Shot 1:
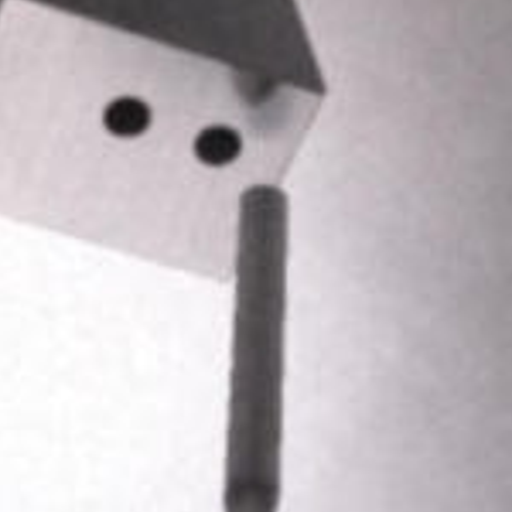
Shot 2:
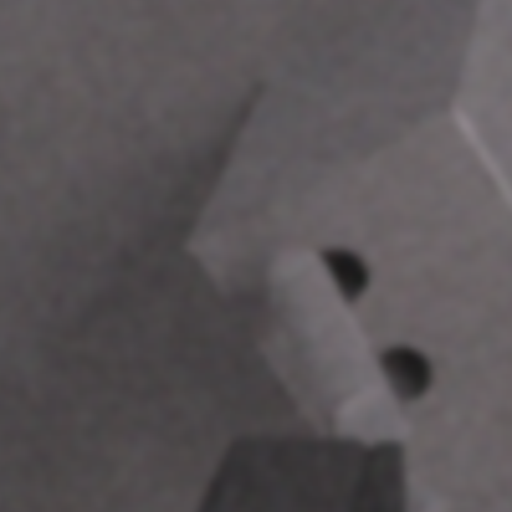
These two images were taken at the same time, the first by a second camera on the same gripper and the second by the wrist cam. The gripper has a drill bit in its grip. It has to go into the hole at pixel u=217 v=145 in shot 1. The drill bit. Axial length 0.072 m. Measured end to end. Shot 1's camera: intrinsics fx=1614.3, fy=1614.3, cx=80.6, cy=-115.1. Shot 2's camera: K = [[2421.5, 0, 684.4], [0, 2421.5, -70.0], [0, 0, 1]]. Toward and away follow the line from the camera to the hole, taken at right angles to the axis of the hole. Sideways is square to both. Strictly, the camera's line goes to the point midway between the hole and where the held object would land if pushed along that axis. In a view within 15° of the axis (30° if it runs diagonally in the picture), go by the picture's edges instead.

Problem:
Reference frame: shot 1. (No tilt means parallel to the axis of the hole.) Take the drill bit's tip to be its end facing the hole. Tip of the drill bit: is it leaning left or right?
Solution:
Right.
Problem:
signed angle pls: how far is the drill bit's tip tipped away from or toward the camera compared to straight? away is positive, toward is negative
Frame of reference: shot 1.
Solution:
-13°
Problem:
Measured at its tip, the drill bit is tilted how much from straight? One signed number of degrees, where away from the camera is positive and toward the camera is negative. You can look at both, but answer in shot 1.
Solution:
-13°
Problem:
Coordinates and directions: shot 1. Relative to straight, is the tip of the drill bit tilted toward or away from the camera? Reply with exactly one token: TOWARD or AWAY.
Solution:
TOWARD
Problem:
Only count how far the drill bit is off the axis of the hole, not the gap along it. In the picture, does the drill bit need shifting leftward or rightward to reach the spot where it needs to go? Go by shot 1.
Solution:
It needs shifting leftward.
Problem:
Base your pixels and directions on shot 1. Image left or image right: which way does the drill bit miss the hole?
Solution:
Image right
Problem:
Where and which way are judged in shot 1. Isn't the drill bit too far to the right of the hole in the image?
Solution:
Yes
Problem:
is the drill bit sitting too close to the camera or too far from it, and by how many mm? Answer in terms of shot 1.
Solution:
too far from the camera, 2.1 mm
